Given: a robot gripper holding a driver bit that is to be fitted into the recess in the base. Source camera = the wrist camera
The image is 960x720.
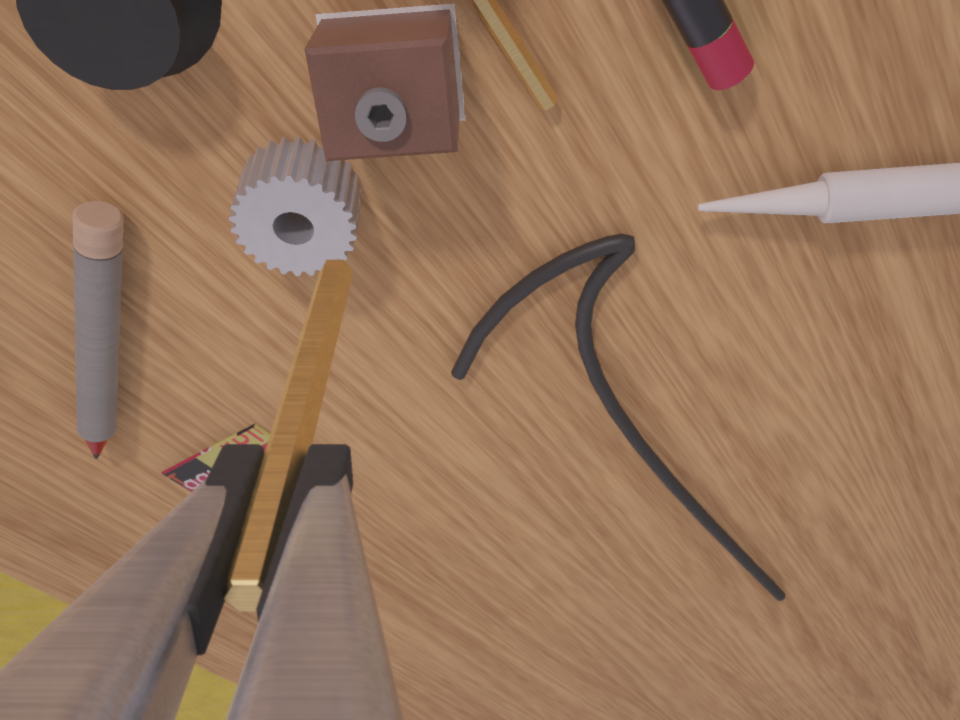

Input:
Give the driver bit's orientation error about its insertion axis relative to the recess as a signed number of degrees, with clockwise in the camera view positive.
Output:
4°
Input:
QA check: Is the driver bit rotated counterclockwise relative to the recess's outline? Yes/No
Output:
No
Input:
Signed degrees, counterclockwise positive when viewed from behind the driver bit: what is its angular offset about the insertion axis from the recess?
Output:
-4
